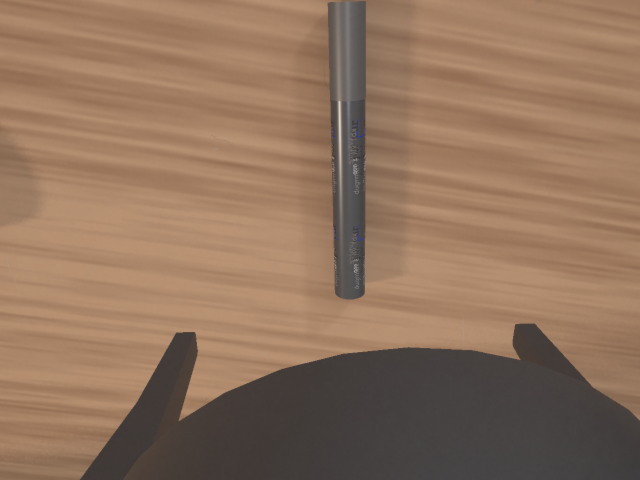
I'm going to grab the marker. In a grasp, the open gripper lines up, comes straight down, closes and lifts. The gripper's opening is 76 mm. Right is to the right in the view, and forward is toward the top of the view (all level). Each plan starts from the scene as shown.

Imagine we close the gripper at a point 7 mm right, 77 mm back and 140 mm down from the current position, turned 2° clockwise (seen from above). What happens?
The fingers miss it, and close on air.

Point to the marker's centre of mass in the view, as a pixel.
(348, 162)

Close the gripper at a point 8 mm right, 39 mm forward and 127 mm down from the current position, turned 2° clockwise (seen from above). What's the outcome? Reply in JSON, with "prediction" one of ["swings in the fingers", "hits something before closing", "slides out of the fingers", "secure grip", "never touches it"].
{"prediction": "never touches it"}

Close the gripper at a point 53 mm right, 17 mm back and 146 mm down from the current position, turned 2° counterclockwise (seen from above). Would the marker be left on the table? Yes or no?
Yes
